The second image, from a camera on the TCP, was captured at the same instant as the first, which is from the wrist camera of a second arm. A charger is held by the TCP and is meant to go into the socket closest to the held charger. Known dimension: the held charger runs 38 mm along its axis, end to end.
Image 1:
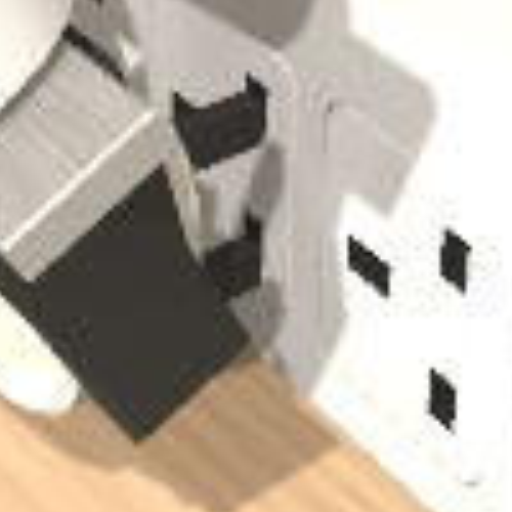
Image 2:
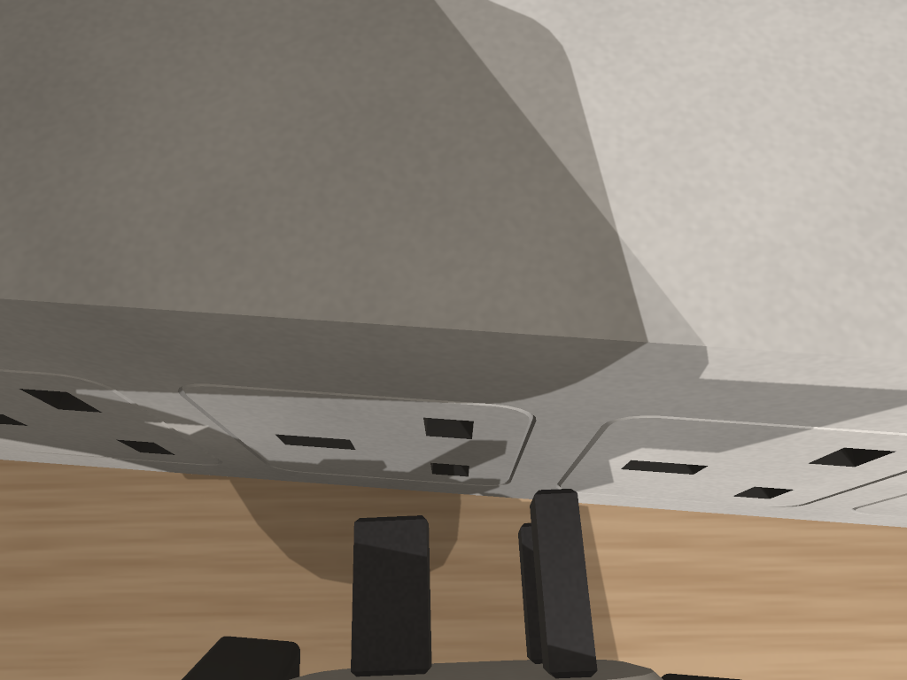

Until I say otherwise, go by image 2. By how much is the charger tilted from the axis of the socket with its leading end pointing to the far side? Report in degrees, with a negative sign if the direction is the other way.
1
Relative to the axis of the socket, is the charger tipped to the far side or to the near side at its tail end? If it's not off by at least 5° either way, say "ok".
ok
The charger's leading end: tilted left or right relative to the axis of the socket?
left
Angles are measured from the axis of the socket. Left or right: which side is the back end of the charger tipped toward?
Right
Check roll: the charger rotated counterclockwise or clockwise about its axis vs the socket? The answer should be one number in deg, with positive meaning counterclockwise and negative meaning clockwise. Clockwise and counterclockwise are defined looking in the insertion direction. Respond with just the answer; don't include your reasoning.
2
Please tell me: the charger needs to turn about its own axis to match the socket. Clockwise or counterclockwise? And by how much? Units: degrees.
clockwise, 2°
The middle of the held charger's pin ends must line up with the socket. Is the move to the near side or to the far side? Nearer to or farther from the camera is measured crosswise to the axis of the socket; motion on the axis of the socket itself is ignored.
far side
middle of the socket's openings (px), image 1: (217, 141)
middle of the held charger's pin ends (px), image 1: (209, 161)
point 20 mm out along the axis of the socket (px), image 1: (95, 183)
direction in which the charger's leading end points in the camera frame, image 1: [0.78, -0.37, 0.50]
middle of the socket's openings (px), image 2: (375, 446)
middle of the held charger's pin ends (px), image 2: (458, 515)
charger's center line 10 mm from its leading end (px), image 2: (462, 611)
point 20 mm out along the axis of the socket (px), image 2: (353, 617)
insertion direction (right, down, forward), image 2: [0.07, -0.92, 0.39]
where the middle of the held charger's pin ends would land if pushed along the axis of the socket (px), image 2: (463, 442)
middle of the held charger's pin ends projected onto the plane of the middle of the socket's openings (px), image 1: (262, 143)
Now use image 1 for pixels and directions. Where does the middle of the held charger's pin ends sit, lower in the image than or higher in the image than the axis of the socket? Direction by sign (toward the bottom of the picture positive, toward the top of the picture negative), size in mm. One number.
2
